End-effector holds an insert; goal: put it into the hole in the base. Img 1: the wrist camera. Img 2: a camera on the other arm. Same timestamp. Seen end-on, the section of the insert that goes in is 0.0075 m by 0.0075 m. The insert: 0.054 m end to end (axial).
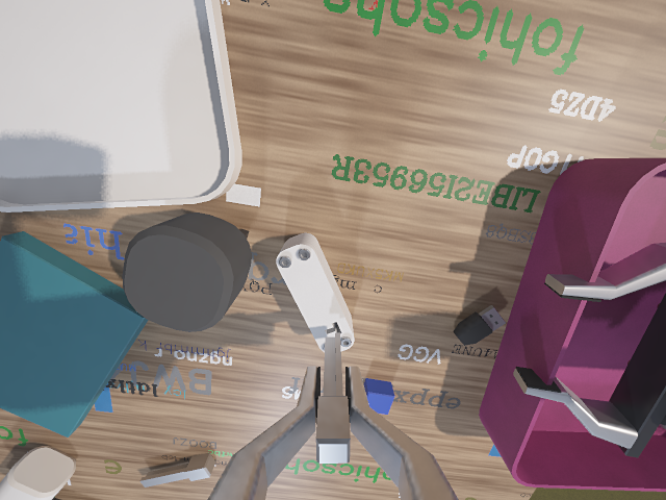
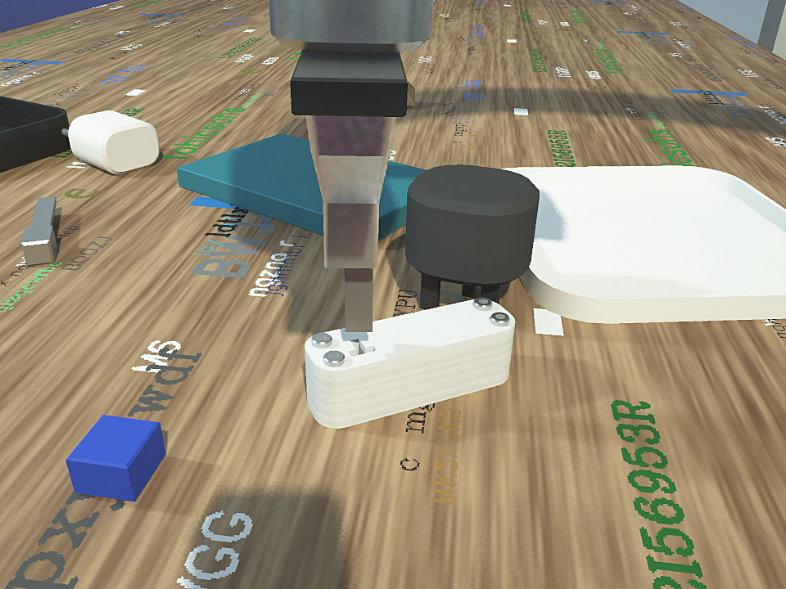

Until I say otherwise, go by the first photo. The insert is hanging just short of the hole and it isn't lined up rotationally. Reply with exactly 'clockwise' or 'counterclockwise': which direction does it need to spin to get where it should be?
counterclockwise
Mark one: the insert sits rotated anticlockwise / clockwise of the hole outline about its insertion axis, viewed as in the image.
clockwise
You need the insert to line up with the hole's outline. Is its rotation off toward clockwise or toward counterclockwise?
It's off toward clockwise.
